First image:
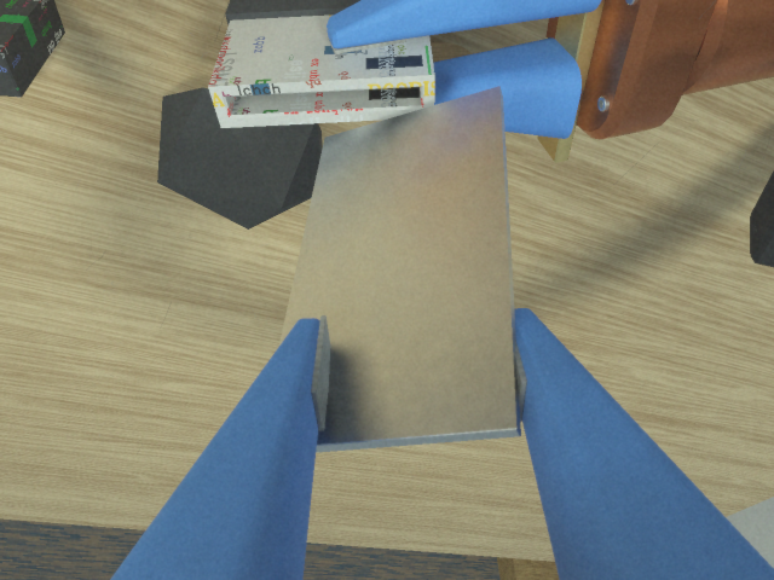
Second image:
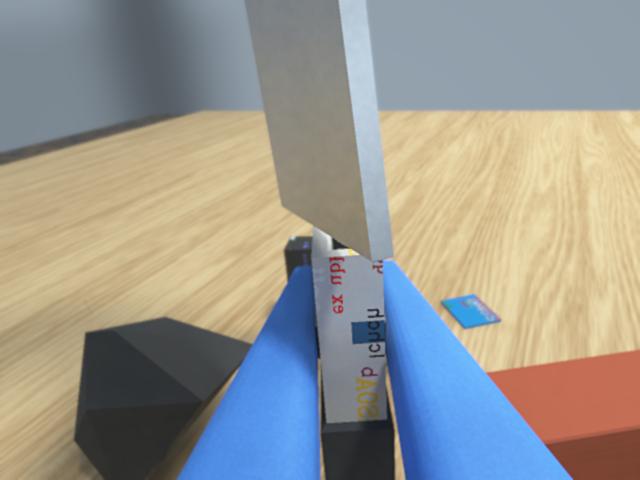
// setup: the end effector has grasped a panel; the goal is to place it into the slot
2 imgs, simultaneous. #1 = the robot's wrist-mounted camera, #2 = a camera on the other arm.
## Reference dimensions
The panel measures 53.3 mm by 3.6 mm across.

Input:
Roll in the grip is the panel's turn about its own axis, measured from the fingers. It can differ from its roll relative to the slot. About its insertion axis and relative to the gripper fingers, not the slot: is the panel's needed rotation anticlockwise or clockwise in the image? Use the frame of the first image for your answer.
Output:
clockwise
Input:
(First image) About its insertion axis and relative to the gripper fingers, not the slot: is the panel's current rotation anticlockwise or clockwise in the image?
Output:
anticlockwise
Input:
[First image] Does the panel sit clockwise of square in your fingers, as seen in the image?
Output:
No
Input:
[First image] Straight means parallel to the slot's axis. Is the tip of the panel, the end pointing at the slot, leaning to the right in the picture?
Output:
Yes
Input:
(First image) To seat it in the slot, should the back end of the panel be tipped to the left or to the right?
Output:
right
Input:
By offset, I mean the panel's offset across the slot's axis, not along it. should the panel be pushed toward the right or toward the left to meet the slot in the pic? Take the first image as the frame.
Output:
toward the left
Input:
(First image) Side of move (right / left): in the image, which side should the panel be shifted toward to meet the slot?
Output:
Left
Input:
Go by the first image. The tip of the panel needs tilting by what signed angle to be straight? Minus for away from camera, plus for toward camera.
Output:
-5°
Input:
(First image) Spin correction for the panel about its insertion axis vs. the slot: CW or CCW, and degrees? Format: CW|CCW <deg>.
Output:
CW 20
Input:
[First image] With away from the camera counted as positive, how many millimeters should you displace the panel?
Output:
-2.0 mm
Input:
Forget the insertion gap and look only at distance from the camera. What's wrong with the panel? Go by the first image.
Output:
Too far from the camera.
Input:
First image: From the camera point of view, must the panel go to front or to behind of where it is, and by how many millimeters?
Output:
To front, 2.0 mm
